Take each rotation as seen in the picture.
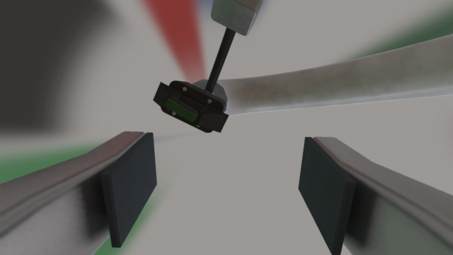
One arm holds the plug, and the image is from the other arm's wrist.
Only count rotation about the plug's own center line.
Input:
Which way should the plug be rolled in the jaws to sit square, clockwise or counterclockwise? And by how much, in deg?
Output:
counterclockwise, 6°
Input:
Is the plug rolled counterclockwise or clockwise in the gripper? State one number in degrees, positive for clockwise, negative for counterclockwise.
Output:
6
